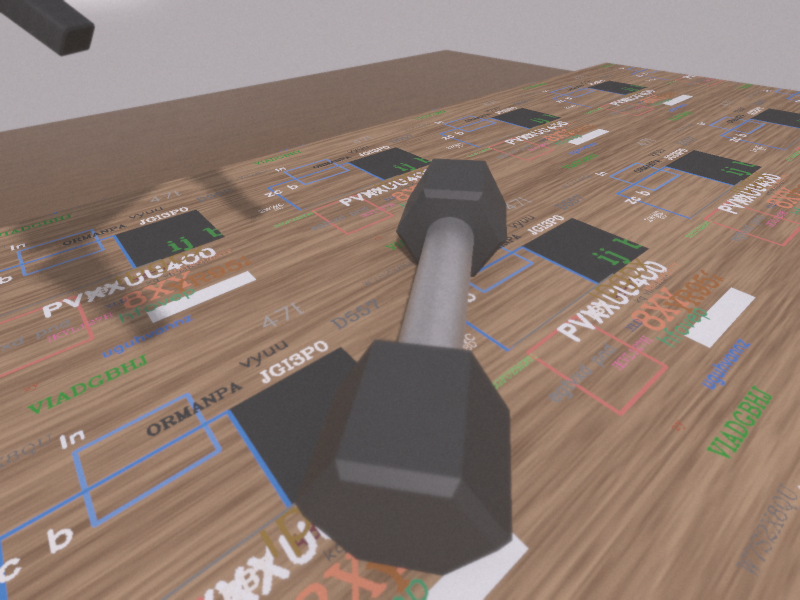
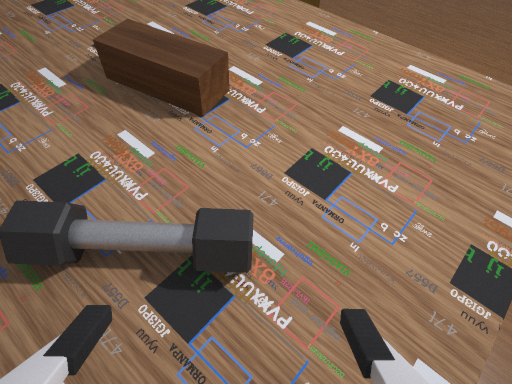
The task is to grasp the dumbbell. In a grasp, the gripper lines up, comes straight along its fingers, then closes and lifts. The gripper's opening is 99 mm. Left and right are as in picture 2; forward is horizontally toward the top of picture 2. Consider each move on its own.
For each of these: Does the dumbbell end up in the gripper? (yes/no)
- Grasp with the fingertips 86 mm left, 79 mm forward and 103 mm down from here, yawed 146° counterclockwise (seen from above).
no
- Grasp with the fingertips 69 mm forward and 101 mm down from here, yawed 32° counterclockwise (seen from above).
no
